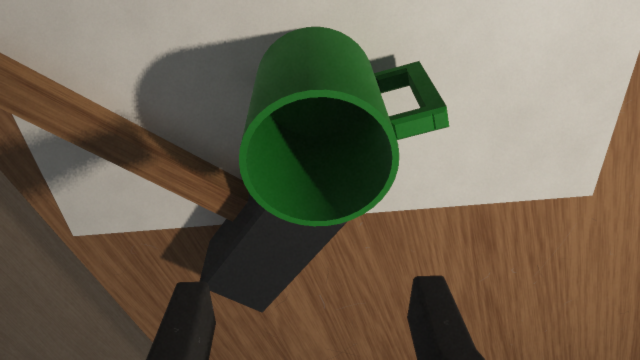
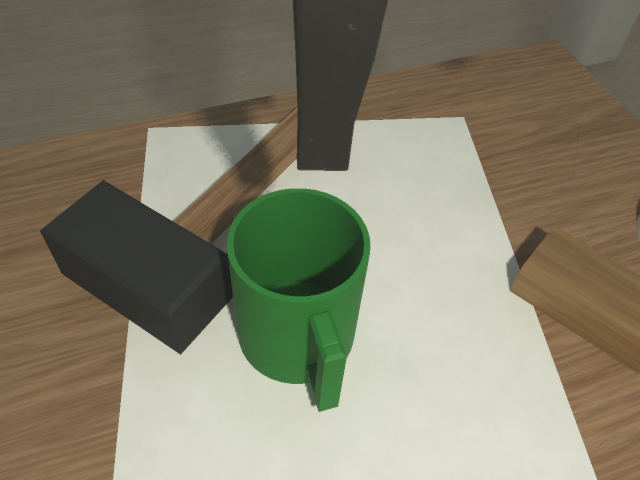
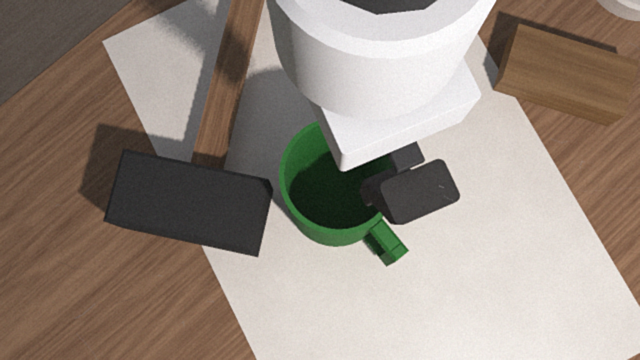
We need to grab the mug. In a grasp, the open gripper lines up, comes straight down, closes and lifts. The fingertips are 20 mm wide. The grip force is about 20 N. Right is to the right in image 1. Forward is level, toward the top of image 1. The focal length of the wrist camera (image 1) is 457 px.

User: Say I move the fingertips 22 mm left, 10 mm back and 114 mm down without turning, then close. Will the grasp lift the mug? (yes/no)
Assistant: yes

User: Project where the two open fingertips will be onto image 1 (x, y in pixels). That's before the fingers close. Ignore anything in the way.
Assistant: (208, 149) and (325, 146)

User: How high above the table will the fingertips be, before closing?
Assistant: 76 mm

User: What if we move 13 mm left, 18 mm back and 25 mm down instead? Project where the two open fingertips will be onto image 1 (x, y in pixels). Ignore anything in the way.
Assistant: (195, 286) and (358, 282)

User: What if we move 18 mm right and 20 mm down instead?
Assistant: (274, 258) and (450, 253)

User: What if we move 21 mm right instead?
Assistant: (278, 302) and (474, 297)
